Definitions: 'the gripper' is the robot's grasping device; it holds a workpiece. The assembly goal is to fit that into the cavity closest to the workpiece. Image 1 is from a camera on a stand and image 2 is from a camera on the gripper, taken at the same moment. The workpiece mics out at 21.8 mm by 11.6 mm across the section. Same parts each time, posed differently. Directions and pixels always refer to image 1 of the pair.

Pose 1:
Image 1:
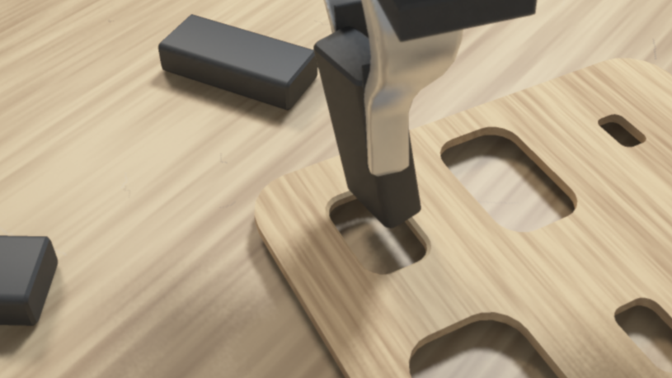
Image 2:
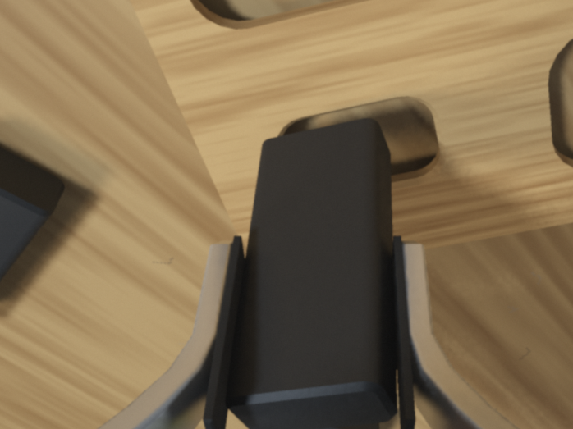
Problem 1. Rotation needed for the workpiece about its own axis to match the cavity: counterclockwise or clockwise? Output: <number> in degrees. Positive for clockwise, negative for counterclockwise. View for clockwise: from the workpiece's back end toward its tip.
+4
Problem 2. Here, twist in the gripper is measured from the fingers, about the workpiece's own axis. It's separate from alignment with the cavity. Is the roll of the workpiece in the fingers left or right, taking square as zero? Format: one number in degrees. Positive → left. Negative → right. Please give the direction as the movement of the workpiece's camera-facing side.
-18

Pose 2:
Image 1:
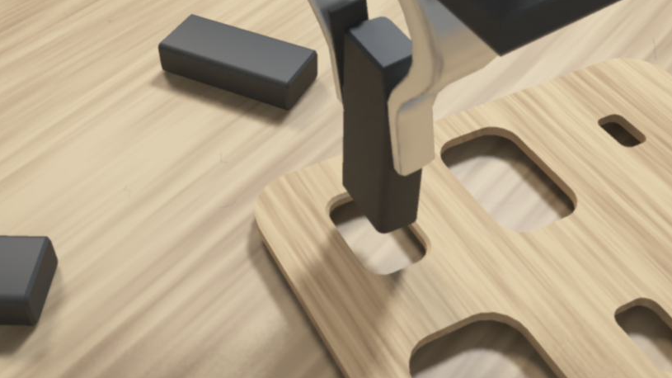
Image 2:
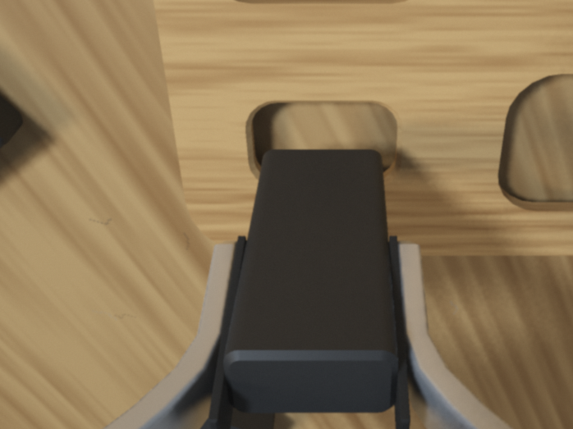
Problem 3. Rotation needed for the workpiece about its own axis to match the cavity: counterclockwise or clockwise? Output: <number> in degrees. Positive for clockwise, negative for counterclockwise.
0
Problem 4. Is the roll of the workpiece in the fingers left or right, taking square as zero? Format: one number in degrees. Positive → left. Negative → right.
0

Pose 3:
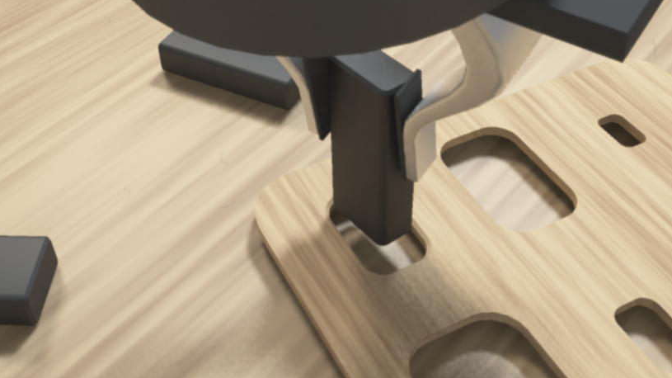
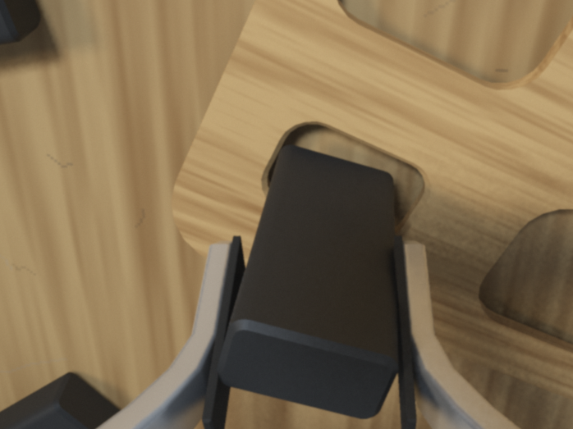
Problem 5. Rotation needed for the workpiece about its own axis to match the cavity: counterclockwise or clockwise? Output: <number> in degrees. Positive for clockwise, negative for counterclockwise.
+10
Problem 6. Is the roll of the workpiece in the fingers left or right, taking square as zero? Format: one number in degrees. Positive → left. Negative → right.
+17

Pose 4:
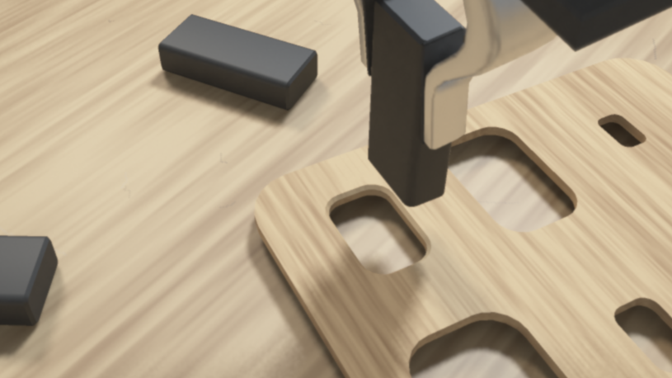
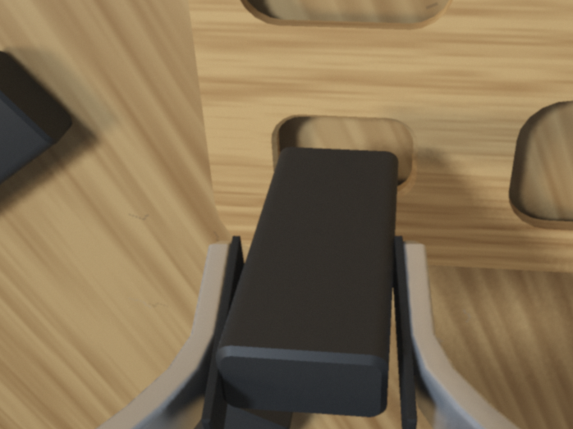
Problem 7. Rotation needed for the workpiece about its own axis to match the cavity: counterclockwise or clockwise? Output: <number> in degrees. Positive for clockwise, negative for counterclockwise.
0
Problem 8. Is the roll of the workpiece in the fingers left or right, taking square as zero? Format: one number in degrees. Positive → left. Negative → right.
0

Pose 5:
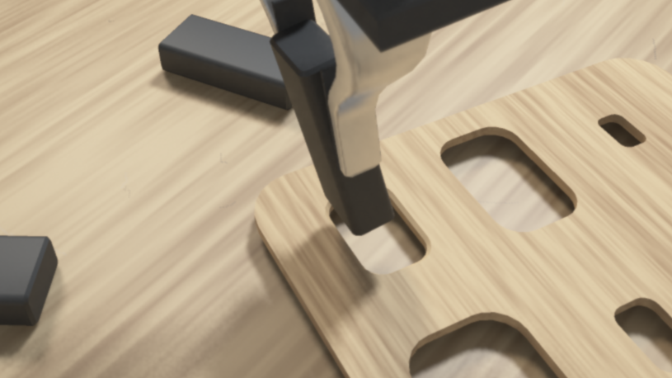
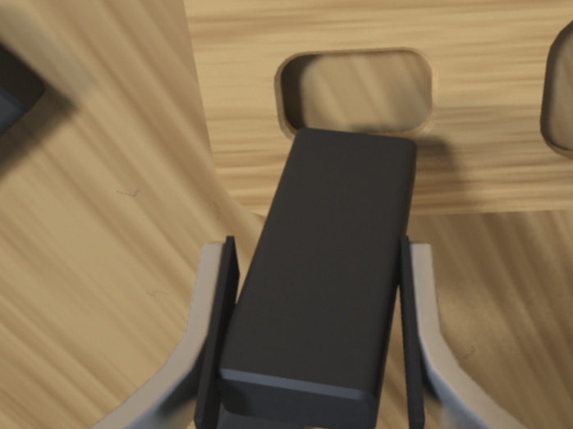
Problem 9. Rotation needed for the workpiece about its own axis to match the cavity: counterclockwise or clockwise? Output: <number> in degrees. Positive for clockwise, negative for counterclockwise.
-3
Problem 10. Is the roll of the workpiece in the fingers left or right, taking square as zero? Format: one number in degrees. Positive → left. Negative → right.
-1

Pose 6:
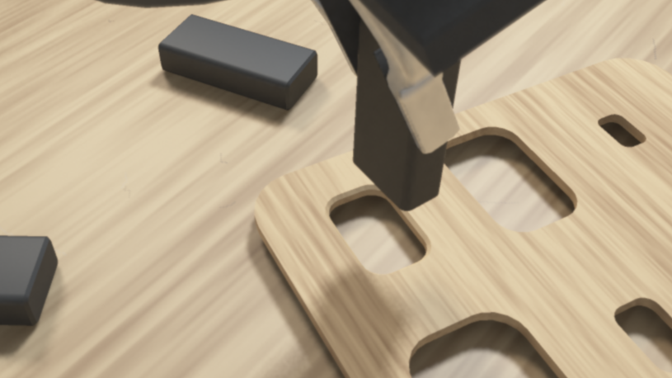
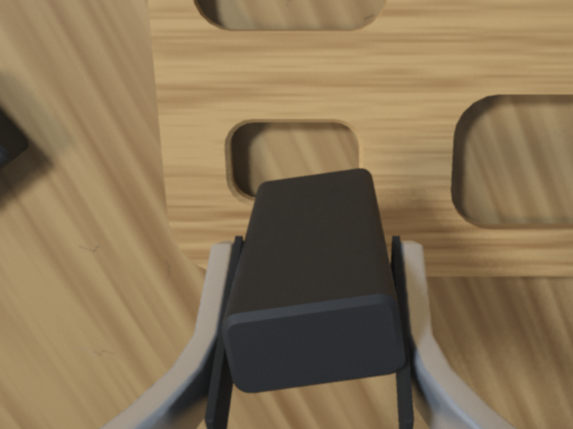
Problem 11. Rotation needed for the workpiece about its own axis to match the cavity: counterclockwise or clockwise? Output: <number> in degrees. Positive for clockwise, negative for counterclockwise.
+8
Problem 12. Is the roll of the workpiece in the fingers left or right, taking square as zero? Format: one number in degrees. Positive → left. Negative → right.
-8
